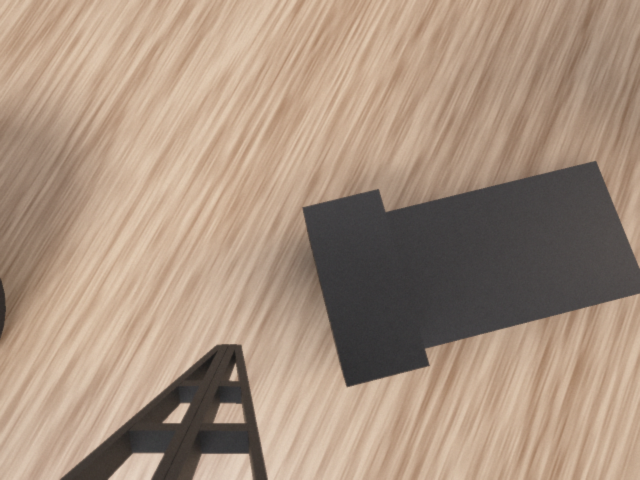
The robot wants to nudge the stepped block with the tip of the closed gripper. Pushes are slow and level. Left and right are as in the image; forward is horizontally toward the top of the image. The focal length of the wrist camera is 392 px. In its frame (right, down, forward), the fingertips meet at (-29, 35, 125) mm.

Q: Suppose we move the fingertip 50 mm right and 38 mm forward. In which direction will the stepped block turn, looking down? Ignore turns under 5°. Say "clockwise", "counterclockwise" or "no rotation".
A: clockwise

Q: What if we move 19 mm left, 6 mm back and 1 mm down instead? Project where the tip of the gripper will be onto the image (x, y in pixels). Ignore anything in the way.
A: (169, 368)

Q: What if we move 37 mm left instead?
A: (114, 350)

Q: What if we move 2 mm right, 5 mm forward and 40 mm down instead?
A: (258, 330)

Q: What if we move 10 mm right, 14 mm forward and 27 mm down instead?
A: (274, 307)
